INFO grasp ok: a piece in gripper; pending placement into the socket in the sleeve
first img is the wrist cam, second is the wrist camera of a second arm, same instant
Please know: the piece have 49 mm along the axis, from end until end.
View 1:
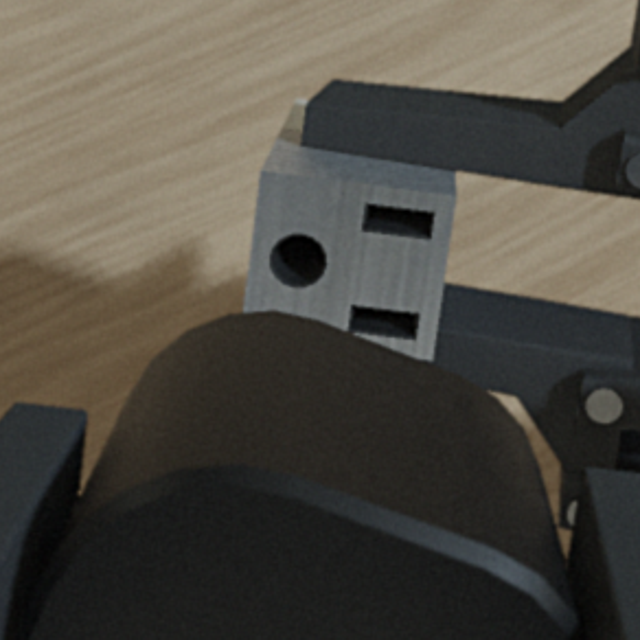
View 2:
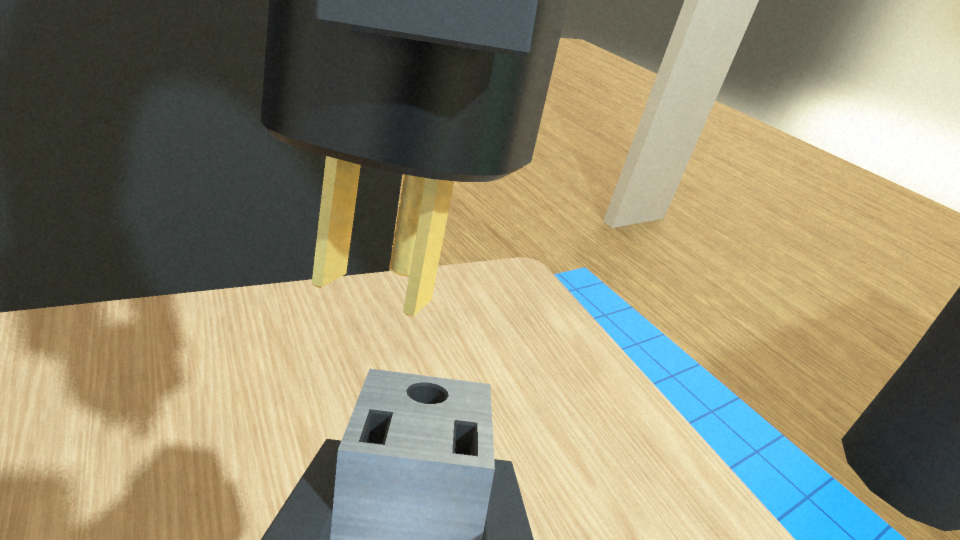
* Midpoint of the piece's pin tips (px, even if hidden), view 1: (331, 402)
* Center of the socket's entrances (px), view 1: (347, 267)
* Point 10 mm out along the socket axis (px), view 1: (341, 299)
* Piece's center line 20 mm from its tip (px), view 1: (323, 496)
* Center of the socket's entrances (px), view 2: (424, 412)
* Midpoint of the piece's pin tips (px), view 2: (388, 283)
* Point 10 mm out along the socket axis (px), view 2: (432, 352)
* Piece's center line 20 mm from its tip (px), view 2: (412, 139)
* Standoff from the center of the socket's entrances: 20 mm
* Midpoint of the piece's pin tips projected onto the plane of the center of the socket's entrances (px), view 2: (375, 408)
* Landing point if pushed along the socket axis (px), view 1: (345, 325)
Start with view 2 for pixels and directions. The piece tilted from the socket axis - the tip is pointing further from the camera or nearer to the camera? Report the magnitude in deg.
Further, 2.5°
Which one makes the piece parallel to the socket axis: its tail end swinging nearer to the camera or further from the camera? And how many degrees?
Further, 2.5°
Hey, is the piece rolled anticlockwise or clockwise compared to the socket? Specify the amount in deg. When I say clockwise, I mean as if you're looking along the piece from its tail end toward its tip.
Clockwise, 15.8°
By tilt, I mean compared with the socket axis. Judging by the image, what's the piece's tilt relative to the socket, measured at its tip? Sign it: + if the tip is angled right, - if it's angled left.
-2.9°
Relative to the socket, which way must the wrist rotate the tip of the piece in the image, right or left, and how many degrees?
Right, 2.9 degrees
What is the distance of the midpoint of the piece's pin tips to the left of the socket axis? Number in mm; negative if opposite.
+7
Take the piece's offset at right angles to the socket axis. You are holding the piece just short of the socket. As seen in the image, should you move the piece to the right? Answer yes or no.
Yes
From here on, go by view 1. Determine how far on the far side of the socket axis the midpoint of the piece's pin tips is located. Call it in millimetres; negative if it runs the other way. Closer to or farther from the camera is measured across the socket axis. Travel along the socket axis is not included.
+7
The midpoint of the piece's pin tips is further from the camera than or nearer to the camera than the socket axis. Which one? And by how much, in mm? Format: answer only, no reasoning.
Further, 7 mm
